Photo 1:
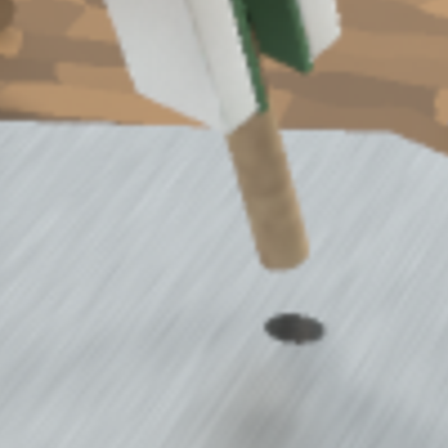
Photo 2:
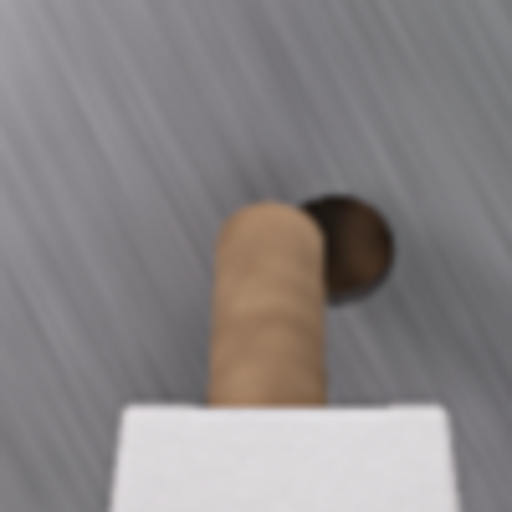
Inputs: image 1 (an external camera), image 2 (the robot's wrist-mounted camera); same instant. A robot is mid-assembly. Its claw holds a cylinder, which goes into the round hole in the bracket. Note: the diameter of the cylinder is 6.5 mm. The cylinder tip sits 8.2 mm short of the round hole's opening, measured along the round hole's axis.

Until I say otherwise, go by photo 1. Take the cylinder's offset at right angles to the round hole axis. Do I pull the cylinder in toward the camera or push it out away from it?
Pull it in toward the camera, 4.1 mm.
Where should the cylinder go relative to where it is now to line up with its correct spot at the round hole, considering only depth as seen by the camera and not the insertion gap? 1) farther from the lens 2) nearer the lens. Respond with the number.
2
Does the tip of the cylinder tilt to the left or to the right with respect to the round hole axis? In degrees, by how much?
right, 14.9°
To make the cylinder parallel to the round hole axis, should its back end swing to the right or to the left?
right
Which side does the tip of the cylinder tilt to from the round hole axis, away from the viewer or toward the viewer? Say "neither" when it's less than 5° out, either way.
away
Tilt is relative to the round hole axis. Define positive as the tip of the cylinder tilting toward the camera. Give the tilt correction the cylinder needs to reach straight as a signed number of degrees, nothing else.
16.9
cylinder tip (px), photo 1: [284, 252]
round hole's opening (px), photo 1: [294, 328]
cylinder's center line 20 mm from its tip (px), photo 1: [251, 131]
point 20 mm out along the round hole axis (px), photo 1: [308, 182]
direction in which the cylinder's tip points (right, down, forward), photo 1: [0.21, 0.63, 0.75]
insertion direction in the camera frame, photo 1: [-0.07, 0.83, 0.56]
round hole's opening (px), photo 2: [335, 250]
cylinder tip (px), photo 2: [269, 246]
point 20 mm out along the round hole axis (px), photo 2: [347, 309]
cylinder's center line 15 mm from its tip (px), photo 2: [267, 382]
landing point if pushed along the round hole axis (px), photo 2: [268, 225]
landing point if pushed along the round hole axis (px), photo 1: [279, 311]
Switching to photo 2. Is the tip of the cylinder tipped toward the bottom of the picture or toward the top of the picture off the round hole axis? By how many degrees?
up, 22.4°
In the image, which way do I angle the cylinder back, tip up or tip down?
Tip down
